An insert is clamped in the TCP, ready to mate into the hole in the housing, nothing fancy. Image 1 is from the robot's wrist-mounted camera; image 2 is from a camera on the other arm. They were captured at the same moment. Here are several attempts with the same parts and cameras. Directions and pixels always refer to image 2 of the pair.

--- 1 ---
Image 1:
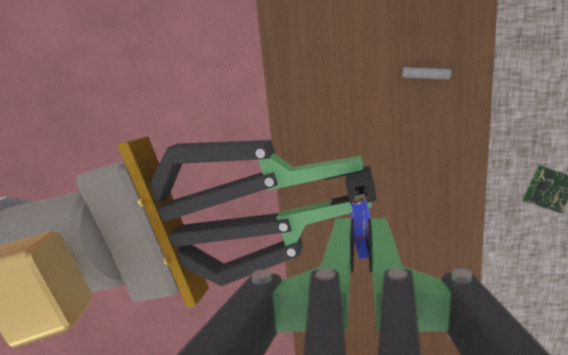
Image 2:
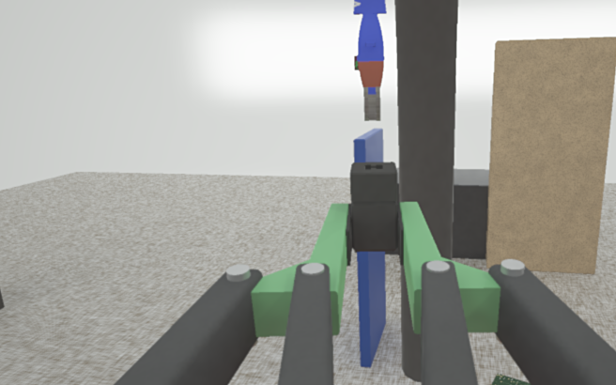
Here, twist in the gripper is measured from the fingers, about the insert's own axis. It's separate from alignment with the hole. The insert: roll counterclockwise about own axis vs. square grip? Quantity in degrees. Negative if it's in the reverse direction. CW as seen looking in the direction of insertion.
12

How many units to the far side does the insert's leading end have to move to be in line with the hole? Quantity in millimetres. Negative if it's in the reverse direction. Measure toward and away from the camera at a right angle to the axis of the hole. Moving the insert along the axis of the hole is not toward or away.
0

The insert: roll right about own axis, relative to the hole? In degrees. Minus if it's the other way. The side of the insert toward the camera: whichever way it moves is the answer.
0

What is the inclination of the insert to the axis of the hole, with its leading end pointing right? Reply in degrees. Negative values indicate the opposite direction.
0

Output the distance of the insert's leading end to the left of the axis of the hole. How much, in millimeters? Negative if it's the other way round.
0

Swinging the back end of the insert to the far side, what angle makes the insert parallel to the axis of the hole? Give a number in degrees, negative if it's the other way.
0

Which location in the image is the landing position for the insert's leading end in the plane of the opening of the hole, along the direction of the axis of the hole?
(373, 167)

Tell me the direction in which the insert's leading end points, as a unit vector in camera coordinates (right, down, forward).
[0.02, 0.95, 0.30]

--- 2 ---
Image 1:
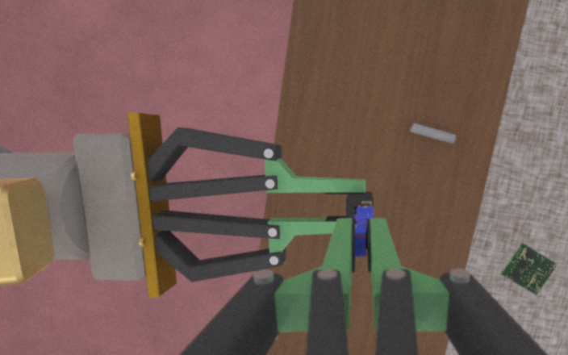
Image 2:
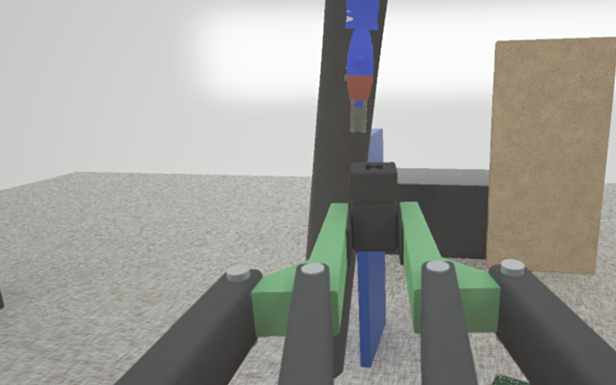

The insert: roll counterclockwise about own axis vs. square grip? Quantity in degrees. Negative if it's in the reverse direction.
0

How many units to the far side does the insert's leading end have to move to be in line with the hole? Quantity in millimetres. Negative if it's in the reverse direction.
-3

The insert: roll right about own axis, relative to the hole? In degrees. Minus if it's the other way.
0

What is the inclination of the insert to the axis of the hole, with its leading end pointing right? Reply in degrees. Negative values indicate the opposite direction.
-4

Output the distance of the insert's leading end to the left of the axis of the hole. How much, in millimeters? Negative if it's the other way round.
4

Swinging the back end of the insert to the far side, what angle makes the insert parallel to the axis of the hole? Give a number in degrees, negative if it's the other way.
3

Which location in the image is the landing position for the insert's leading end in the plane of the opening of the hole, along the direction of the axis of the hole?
(359, 164)

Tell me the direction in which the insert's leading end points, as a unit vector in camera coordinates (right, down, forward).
[-0.05, 0.93, 0.35]

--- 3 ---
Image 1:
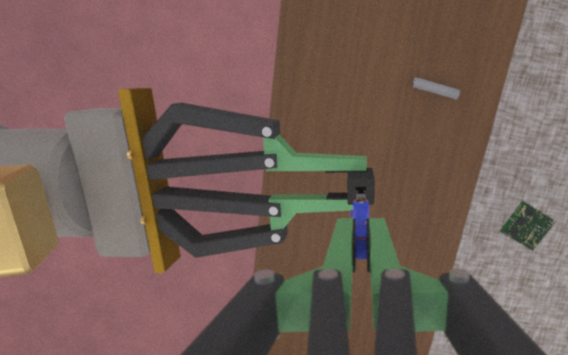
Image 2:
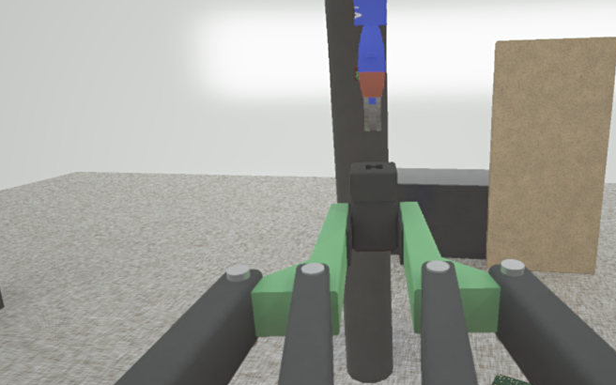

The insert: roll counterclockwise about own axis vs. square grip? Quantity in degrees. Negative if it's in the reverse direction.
0

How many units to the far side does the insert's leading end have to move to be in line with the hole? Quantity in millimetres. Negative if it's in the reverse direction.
0

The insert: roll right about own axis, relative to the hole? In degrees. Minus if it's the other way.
0

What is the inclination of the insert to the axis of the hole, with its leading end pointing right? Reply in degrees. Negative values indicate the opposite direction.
0

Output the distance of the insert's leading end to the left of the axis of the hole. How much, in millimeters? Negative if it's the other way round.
0

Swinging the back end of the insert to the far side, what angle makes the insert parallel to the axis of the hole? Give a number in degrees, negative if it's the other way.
0

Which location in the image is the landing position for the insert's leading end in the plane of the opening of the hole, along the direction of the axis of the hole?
(373, 167)

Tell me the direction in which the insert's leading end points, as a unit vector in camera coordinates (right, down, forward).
[0.02, 0.95, 0.30]

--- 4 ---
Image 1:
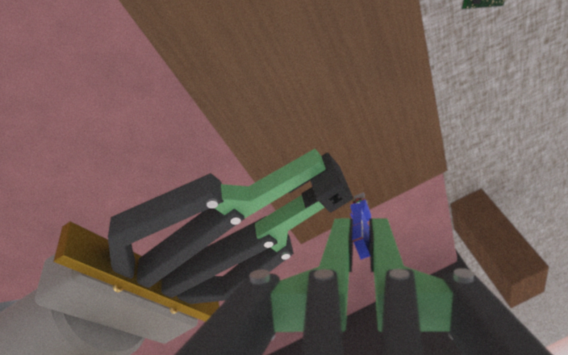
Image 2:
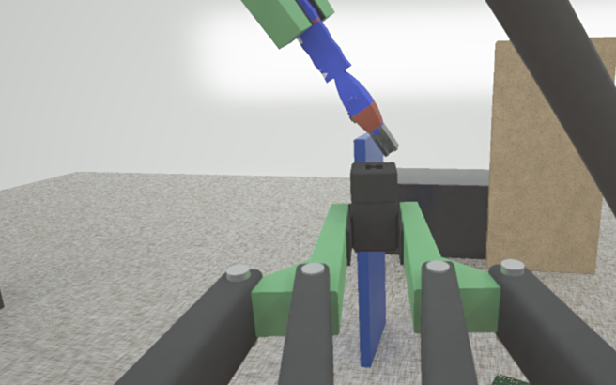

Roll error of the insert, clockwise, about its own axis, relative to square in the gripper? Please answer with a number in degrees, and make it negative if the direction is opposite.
-20

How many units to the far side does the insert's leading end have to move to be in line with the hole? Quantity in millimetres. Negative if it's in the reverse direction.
-10

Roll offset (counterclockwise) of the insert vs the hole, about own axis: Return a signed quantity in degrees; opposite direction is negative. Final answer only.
-11

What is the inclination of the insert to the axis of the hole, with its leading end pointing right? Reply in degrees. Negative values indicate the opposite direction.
33

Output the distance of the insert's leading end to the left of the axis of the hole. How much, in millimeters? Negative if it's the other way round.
-6

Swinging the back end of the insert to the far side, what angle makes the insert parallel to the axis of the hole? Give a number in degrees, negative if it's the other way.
2

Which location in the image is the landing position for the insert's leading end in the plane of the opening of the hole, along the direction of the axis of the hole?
(392, 159)

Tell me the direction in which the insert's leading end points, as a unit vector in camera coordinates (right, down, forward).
[0.56, 0.78, 0.27]

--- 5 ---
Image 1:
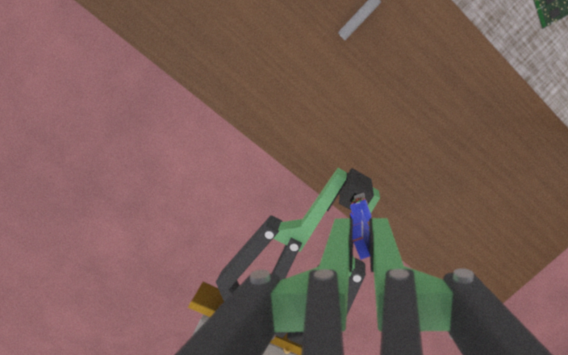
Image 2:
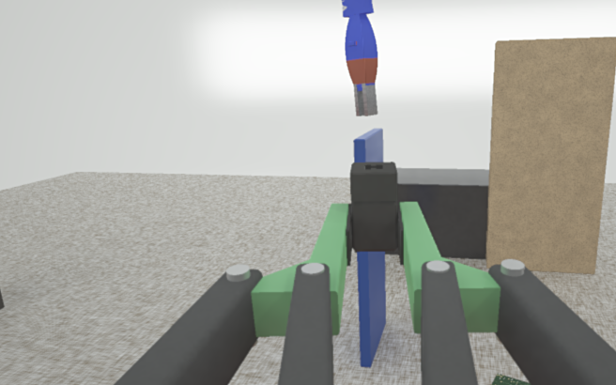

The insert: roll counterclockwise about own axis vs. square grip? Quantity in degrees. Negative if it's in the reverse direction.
20

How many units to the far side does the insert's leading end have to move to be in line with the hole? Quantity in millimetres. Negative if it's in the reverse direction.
-6

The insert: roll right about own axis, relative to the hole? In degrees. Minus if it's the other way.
-39

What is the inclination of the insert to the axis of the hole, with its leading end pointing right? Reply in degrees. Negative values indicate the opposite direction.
4

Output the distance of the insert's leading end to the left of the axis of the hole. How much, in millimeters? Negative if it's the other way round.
2

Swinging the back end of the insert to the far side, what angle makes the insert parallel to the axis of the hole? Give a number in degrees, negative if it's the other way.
-4

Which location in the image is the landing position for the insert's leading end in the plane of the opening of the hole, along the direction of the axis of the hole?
(368, 162)

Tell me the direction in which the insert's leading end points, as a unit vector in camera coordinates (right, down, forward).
[0.09, 0.97, 0.23]

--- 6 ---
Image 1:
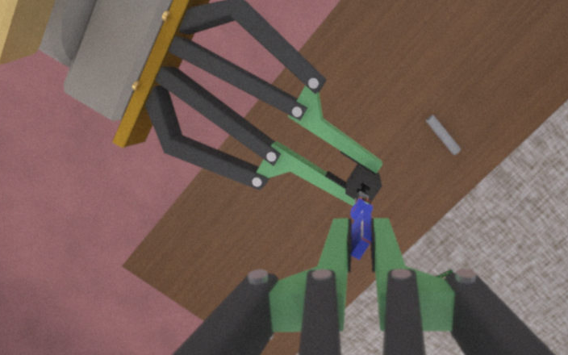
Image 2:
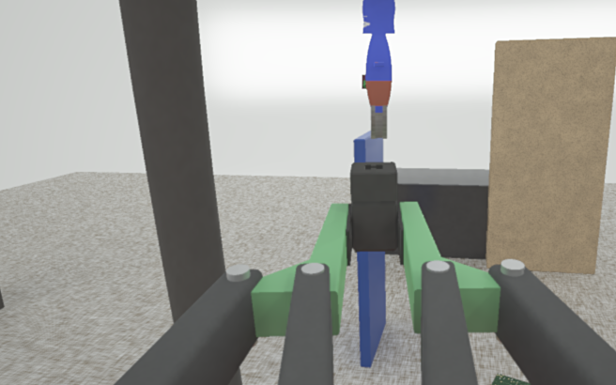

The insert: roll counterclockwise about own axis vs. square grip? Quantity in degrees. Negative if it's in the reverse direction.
-31

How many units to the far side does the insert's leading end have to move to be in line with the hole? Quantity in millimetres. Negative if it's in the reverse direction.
0

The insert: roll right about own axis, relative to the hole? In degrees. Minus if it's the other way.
2

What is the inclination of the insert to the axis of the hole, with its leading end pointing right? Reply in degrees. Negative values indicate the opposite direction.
-1

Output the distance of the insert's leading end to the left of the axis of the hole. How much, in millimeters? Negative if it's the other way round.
-2

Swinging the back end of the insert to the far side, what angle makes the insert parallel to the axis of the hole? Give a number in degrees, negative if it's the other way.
0

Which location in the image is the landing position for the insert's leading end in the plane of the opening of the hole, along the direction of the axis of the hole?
(379, 166)

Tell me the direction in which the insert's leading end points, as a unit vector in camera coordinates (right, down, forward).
[0.00, 0.95, 0.30]
